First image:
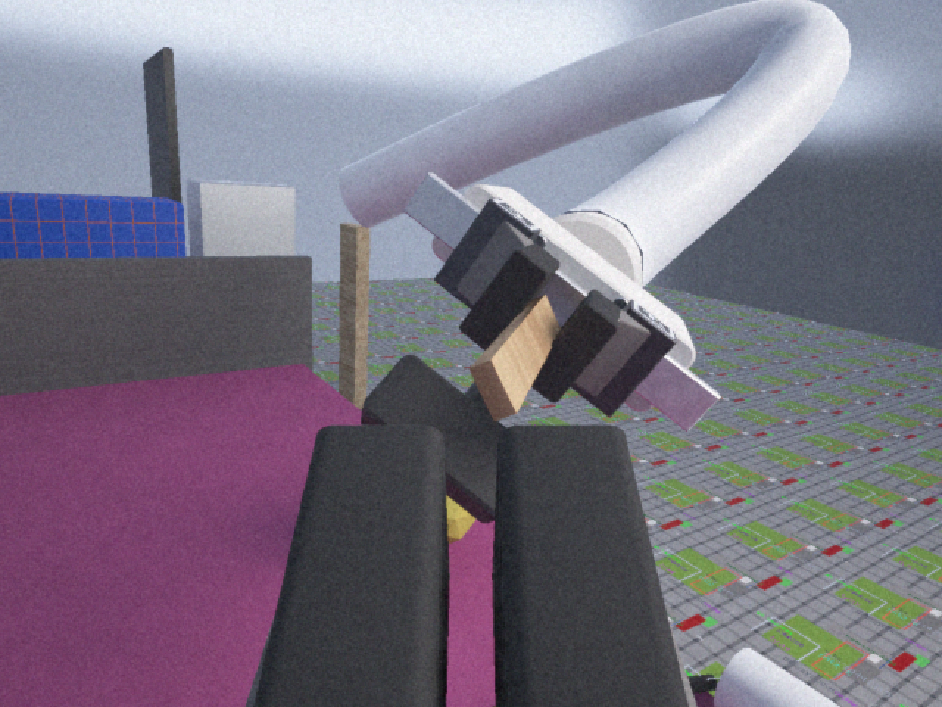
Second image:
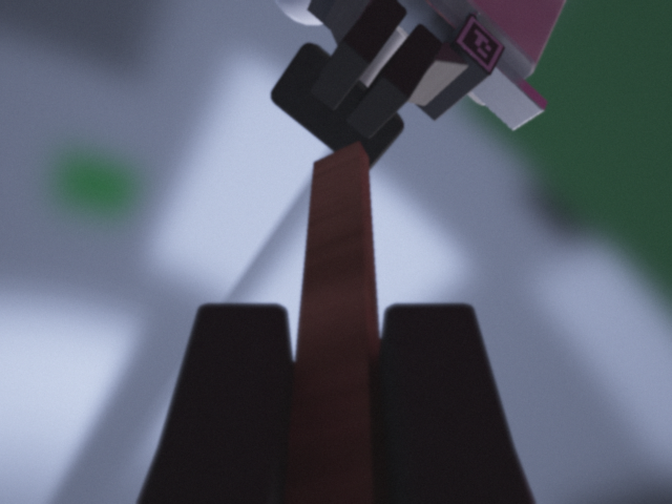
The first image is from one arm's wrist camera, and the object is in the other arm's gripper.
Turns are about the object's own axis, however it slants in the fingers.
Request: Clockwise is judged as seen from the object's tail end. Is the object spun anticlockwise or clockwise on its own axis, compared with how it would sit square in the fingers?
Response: Anticlockwise
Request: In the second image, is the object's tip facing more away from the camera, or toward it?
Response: Away
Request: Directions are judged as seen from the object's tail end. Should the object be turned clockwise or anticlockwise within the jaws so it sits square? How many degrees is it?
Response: 28° clockwise
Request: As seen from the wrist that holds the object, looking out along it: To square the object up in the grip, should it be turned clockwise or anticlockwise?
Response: Clockwise
